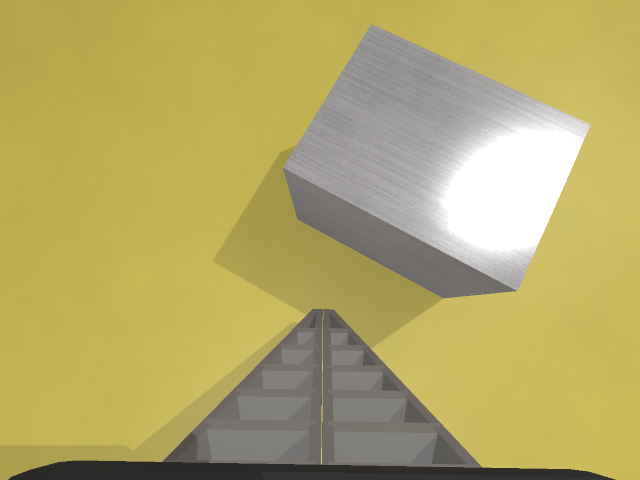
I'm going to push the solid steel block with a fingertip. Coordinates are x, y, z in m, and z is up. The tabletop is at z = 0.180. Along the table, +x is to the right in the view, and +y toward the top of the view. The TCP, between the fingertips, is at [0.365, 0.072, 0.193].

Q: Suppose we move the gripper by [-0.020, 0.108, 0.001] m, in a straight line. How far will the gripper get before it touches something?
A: About 0.036 m

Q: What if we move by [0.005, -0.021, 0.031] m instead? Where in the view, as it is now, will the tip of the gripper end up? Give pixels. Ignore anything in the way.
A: [340, 395]

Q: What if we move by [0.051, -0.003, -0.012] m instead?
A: [447, 322]

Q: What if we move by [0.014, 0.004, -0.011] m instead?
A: [356, 305]

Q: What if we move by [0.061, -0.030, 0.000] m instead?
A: [494, 400]
